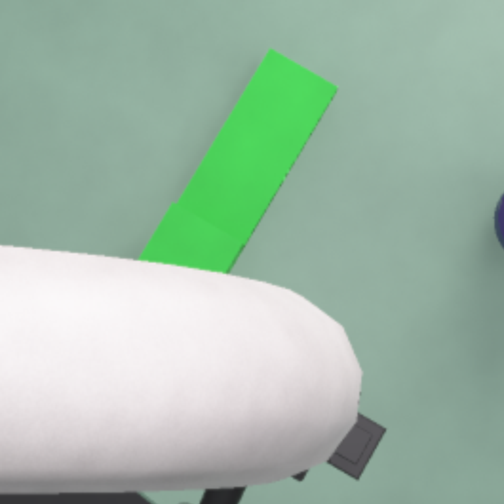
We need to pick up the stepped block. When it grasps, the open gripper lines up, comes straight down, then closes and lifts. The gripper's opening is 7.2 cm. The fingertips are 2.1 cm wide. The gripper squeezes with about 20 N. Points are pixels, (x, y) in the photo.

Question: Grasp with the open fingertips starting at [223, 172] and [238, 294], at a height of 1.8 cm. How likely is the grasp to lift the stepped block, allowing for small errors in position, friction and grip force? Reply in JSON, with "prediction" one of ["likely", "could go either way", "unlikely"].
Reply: {"prediction": "unlikely"}
